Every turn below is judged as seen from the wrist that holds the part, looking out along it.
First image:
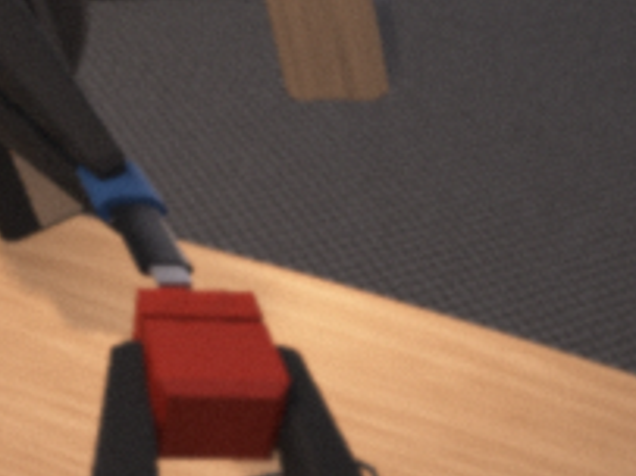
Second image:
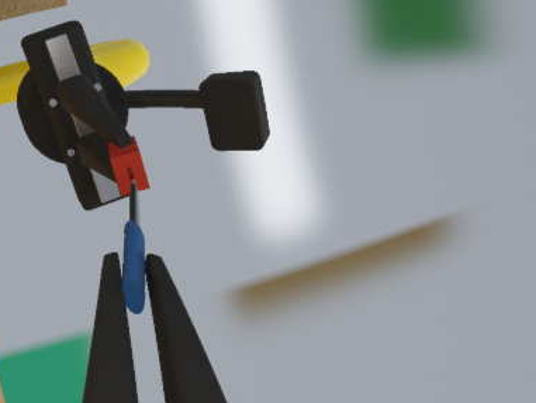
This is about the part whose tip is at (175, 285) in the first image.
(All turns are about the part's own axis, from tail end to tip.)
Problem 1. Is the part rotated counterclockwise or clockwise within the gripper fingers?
counterclockwise
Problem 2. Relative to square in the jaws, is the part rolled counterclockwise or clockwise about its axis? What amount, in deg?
counterclockwise, 22 deg
